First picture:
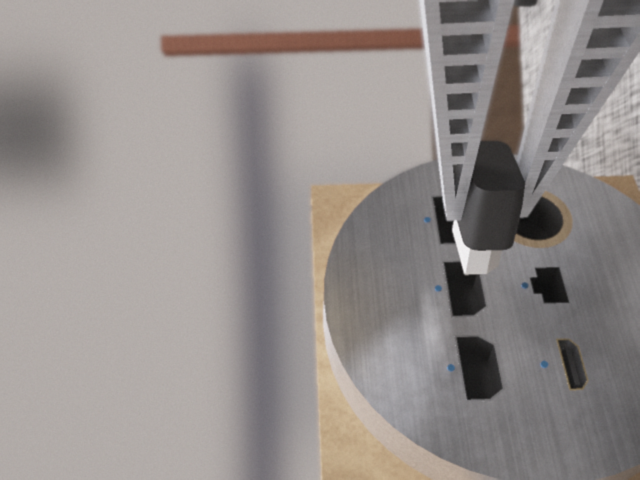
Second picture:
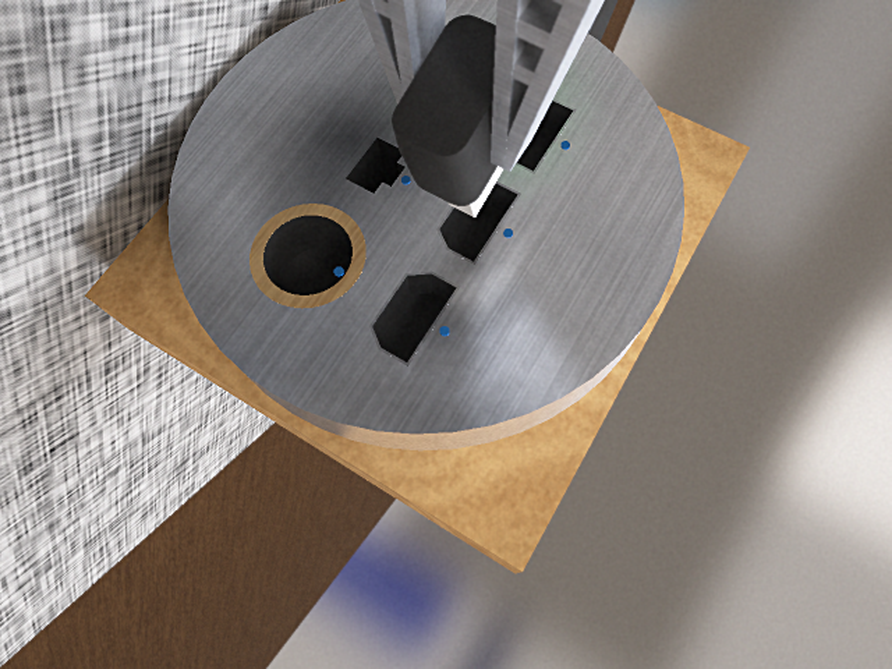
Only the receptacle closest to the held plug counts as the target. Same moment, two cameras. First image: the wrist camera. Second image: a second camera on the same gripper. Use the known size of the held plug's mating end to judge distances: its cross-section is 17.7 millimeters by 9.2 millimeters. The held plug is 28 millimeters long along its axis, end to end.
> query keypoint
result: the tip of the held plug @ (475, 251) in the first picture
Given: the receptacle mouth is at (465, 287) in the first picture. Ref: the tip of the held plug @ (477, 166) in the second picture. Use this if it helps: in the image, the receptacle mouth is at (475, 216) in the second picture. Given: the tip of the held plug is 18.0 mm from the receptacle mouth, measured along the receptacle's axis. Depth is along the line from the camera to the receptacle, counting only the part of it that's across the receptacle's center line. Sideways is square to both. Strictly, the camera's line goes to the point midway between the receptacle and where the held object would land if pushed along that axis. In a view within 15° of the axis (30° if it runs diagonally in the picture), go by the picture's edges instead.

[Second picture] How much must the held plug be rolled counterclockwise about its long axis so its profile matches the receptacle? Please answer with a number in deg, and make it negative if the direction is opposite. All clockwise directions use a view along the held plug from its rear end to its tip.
0.0
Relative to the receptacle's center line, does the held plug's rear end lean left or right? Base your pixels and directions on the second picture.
left
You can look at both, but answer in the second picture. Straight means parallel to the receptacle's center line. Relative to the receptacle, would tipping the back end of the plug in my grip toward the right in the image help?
Yes
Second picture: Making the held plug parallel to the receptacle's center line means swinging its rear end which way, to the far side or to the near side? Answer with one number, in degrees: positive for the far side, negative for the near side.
10.7
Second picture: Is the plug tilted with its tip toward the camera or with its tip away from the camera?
It's tilted 10.7° with its tip away from the camera.
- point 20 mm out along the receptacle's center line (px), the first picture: (477, 247)
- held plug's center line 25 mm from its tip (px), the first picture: (490, 175)
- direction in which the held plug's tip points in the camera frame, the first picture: [0.00, 0.76, 0.65]
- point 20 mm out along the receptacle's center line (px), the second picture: (477, 160)
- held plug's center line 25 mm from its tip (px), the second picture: (458, 95)
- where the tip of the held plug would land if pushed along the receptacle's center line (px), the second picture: (475, 216)
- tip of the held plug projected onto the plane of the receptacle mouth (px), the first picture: (465, 288)
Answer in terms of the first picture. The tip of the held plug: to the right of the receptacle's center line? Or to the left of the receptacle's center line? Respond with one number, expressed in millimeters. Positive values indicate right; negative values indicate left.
0
